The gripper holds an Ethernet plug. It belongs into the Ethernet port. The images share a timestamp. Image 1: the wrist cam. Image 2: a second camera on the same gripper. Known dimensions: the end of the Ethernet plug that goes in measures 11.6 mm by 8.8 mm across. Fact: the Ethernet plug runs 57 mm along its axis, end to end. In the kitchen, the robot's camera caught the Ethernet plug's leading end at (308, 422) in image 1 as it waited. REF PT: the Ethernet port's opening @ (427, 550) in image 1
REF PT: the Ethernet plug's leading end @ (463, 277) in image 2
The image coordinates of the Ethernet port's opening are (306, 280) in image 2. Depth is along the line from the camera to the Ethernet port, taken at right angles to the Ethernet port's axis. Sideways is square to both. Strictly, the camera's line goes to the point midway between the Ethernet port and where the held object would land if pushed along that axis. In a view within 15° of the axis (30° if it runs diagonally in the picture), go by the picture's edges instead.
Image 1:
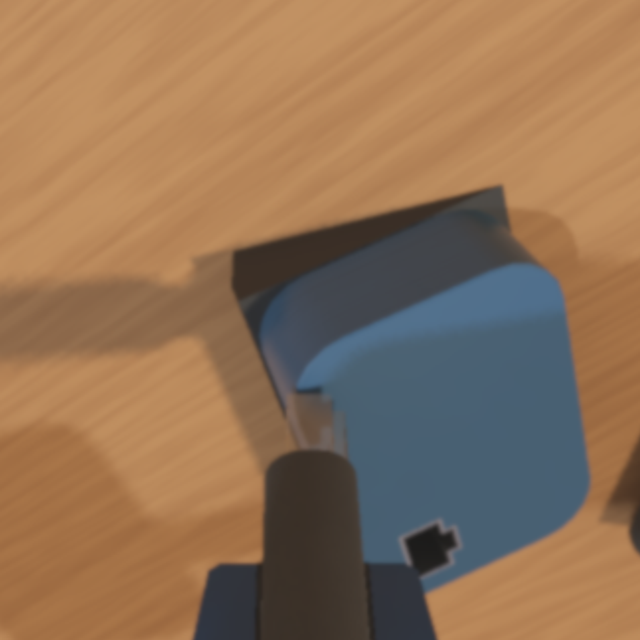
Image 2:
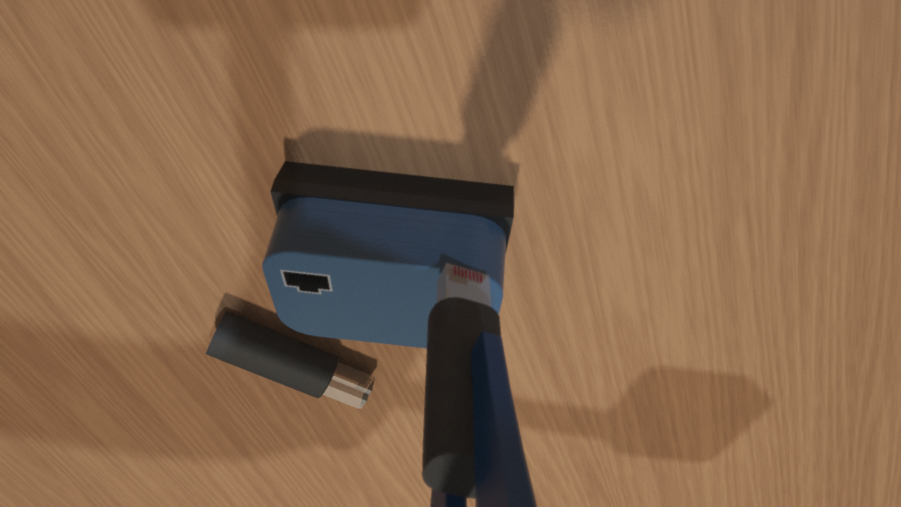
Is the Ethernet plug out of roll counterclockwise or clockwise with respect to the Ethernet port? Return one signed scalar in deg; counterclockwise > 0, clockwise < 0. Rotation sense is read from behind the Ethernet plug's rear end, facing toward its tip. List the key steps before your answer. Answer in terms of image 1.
Across its tip, its midline runs from (279, 422) to (337, 422)
Matched to the Ethernet port, that would run from (280, 428) to (336, 415)
So it's rolled about 17° clockwise
So: -17
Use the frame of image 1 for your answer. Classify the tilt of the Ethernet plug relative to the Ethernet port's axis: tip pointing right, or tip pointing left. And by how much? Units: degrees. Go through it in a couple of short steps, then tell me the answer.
Tip at (308, 422)
30 mm back along its center line: (312, 570)
If it were straight, that would be at (382, 560)
The difference has a component of 65.6 px left
At about 7.63 px/mm, that's 65.6 / 7.63 = 8.6 mm
Its rear end leans asin(8.6 / 30) = 17° that way, so its tip points right
So: right, 17°
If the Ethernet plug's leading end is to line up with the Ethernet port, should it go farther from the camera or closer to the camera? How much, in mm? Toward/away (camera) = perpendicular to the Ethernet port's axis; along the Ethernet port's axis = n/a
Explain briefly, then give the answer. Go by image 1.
Image 1: tip at (308, 422), Ethernet port at (427, 550)
Image 2: tip at (463, 277), Ethernet port at (306, 280)
Let g be the gap along the axis, d the offset away from image 1's camera, and s the offset to the right in image 1
s ≈ -6.6 mm
In image 1 it looks -25.5 mm out along the axis: 0.79 g + 0.61 d + 0.01 s = -25.5
In image 2 it looks 37.4 mm across the axis (right is positive): -0.93 d + 0.37 s = 37.4
Solving: g = 0.9 mm, d = -42.8 mm
So: farther, 42.8 mm
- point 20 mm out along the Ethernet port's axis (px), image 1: (476, 635)
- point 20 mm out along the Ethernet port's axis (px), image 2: (289, 347)
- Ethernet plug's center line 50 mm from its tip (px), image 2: (466, 445)
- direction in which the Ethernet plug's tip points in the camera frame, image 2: [0.00, -0.61, 0.79]
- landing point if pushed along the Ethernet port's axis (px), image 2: (463, 274)
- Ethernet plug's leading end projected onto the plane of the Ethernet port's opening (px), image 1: (305, 417)
